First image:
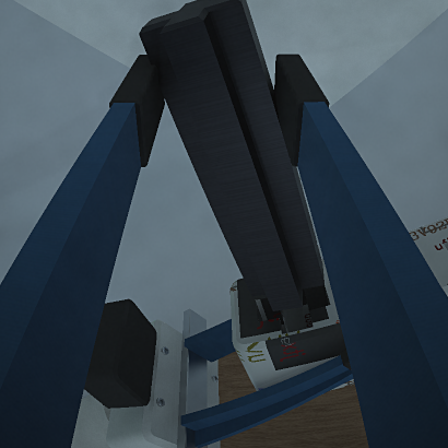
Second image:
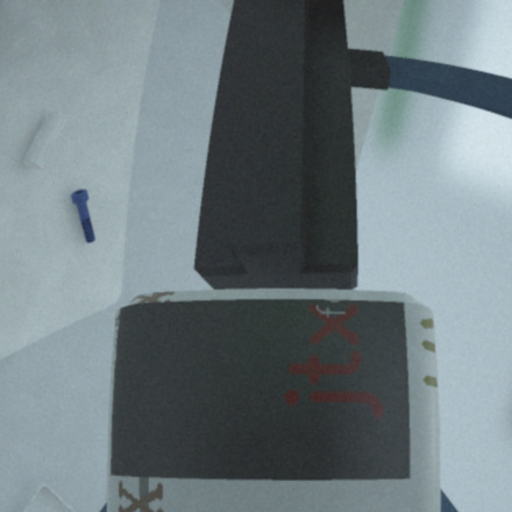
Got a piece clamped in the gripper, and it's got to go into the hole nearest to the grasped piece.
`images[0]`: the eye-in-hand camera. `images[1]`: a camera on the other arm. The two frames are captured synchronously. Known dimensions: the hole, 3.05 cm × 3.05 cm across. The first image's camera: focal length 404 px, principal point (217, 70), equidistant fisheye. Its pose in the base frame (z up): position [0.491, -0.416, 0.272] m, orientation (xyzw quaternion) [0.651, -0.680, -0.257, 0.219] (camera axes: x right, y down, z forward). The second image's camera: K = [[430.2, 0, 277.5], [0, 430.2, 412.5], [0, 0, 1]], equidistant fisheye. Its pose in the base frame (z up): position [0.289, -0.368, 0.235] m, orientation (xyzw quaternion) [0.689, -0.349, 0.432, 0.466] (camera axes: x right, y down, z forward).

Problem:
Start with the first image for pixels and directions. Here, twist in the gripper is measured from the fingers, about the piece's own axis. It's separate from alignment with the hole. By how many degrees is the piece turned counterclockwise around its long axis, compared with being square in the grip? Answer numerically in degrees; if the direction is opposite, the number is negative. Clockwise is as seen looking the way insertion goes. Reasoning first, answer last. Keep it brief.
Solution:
Across its leading end, its midline runs from (256, 287) to (321, 276)
Square in the fingers, that would run from (256, 290) to (320, 273)
So it's rolled about 7° clockwise
=> -7
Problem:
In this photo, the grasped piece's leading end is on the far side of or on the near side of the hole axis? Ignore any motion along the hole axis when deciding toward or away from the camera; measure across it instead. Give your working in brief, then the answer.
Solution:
The first image: leading end at (288, 282), hole at (292, 303)
The second image: leading end at (278, 282), hole at (290, 340)
Let g be the gap along the axis, d the offset away from the first image's camera, and s the offset to the right in the first image
s ≈ 0.8 mm
In the first image it looks 8.9 mm out along the axis: 0.63 g + 0.78 d = 8.9
In the second image it looks 10.9 mm out along the axis: 0.97 g + 0.02 d - 0.26 s = 10.9
Solving: g = 11.4 mm, d = 2.2 mm
=> far side
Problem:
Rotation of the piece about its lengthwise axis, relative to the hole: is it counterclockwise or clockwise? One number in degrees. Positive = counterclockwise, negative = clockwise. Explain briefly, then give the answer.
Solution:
Across its leading end, its midline runs from (256, 287) to (321, 276)
Matched to the hole, that would run from (256, 290) to (320, 272)
So it's rolled about 9° clockwise
=> -9
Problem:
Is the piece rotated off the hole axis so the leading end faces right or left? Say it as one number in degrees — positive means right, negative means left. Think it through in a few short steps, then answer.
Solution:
Leading end at (288, 282)
50 mm back along its center line: (256, 192)
If it were straight, that would be at (262, 187)
The difference has a component of 7.7 px left
At about 2.97 px/mm, that's 7.7 / 2.97 = 2.6 mm
Its back end leans asin(2.6 / 50) = 3° that way, so its leading end points right
=> +3
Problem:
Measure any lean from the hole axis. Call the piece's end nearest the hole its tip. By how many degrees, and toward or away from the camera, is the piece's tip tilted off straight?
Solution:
2 degrees, away from the camera.
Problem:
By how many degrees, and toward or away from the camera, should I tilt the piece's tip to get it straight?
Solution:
2 degrees, toward the camera.
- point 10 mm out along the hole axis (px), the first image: (288, 288)
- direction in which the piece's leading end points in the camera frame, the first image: [0.32, 0.90, 0.32]
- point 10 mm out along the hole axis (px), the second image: (290, 288)
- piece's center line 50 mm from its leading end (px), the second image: (286, 90)
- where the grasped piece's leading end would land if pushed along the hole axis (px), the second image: (278, 341)
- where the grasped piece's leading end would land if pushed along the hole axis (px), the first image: (292, 298)
